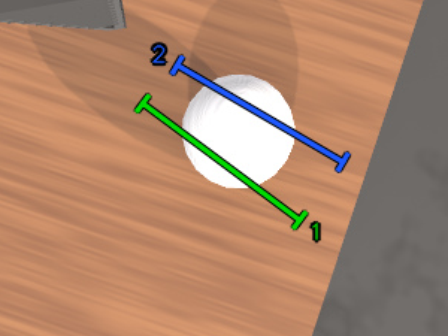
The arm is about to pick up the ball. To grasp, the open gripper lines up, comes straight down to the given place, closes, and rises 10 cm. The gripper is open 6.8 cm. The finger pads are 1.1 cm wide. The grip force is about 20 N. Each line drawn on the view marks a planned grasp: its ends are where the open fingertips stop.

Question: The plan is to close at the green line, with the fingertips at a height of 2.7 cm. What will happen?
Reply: It slips out of the fingers as they lift.
